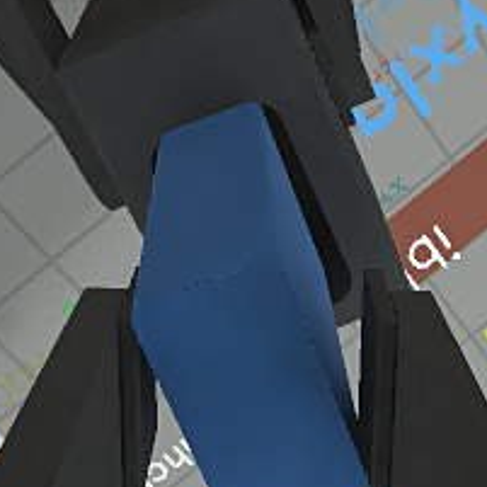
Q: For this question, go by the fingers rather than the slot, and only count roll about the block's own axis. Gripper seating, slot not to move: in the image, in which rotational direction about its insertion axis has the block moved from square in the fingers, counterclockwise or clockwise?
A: Counterclockwise
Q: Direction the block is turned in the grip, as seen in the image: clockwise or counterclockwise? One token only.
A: counterclockwise
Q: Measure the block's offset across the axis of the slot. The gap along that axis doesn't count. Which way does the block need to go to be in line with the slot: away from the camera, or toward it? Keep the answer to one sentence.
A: It needs to go away from the camera.
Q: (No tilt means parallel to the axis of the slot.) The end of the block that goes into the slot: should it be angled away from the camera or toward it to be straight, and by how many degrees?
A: Toward the camera, 2°
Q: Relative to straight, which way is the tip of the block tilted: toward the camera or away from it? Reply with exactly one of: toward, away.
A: away
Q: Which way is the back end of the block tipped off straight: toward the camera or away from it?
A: The back end is tipped toward the camera.
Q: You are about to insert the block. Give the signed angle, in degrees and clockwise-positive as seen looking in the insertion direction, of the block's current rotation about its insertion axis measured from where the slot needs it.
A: +3°
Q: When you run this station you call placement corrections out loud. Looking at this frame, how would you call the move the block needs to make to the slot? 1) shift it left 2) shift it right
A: 2
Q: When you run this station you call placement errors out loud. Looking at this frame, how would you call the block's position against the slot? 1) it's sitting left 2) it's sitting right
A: 1
